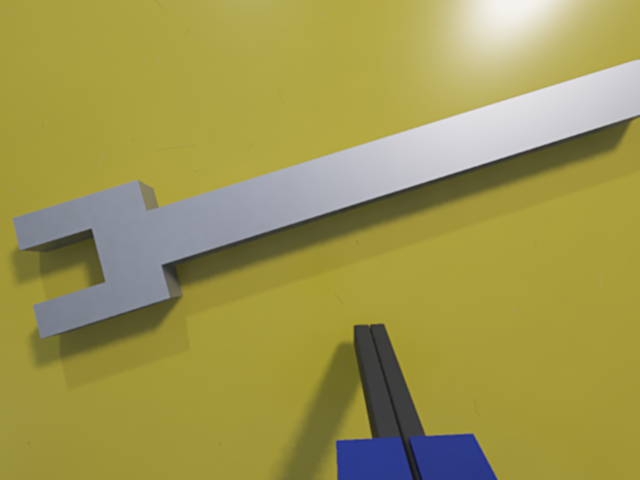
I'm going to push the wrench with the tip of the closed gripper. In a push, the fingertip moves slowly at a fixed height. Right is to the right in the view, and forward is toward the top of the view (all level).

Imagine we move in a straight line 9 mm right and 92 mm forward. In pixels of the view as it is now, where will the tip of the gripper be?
(386, 124)

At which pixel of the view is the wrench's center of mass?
(322, 189)

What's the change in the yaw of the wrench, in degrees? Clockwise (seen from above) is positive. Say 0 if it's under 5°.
-15

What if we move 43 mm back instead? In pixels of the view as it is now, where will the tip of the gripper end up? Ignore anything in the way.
(370, 440)

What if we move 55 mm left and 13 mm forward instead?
(239, 302)

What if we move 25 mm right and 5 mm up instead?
(432, 335)
